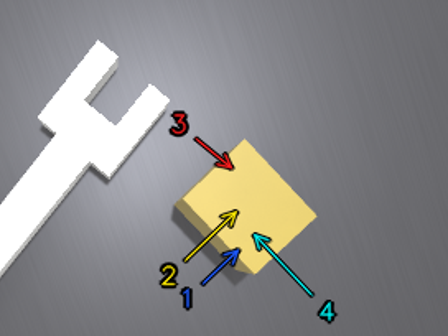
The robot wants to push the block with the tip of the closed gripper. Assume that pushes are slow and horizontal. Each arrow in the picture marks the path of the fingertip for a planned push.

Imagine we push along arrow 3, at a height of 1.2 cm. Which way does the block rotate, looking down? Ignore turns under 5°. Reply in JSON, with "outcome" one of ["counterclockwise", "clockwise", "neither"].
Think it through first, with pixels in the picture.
The push goes from [196, 139] to [231, 167].
In the picture, it goes mostly right.
The center of mass is at [240, 209].
The push's line passes above the center of mass.
Pushing right, above the center of mass, turns it clockwise.
Answer: {"outcome": "clockwise"}
